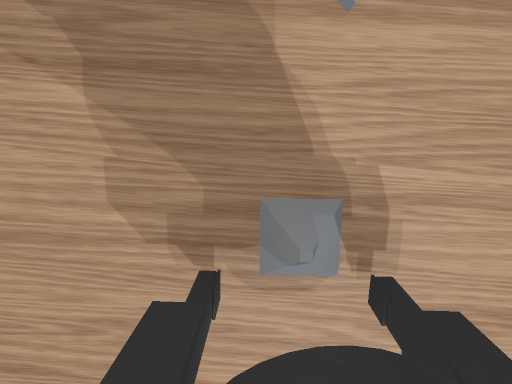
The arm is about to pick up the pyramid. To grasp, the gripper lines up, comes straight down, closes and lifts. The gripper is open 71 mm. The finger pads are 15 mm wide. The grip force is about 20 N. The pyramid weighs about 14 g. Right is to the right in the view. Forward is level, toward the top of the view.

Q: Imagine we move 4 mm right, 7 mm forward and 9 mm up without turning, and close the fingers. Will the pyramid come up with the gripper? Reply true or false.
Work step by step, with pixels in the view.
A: Open fingertips: (227, 278) and (386, 284)
Their height above the table: 25 mm
Way in: clear.
Between the pads: nothing. They close 3 mm short of it.
Answer: false

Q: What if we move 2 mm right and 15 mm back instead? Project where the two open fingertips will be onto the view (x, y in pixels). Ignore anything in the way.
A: (225, 311) and (370, 316)

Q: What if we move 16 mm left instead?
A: (188, 283) and (336, 288)
